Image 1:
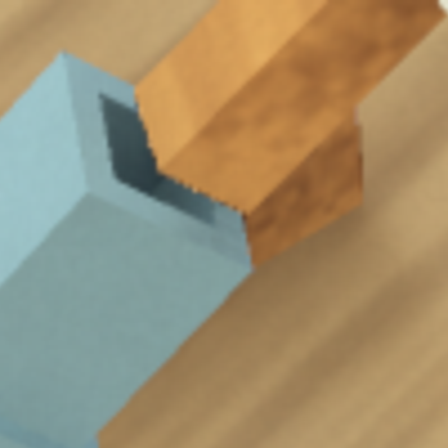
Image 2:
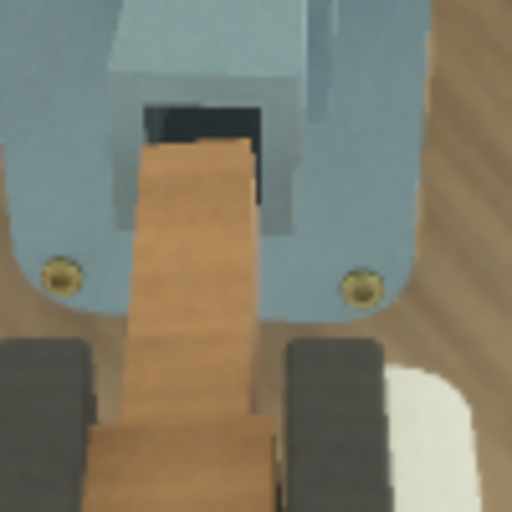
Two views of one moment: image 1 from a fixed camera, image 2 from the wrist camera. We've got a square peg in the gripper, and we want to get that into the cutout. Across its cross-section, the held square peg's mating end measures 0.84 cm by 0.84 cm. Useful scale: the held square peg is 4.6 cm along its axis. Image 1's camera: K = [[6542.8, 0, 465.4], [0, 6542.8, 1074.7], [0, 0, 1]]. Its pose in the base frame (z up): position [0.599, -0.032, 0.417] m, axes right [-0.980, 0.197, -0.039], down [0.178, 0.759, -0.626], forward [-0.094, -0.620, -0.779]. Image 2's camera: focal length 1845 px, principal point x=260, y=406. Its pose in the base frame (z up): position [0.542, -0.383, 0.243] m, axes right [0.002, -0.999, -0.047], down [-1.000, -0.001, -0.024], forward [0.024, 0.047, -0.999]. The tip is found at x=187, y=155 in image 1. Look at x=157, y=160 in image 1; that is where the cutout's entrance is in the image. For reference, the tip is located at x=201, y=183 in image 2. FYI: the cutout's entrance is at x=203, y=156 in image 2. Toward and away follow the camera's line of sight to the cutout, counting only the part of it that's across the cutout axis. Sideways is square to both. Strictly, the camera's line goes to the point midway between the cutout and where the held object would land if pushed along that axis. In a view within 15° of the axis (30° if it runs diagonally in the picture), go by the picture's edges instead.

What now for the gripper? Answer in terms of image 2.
Swing the square peg's back end 4° to the left and 4° nearer to the camera, pivoting on its tip. Twist it 5° clockwise, as seen from its back end. Shift the square peg 1.5 mm nearer to the camera. Then push it straight in.
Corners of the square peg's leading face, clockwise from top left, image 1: x=130, y=93, x=216, y=138, x=244, y=218, x=156, y=173
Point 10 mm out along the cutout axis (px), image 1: x=243, y=68
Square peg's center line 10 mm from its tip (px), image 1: x=279, y=62
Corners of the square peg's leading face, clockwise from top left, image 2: x=141, y=142, x=250, y=135, x=259, y=221, x=154, y=228
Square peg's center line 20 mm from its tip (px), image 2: x=195, y=355
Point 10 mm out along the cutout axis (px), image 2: x=191, y=228
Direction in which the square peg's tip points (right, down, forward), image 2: [0.00, -0.70, 0.72]
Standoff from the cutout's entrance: 1.4 mm
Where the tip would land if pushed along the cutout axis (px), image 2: x=203, y=173
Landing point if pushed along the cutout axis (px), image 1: x=174, y=169
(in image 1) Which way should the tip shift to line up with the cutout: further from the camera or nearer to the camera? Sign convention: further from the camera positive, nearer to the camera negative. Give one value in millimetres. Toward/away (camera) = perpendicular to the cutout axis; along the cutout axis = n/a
-0.8
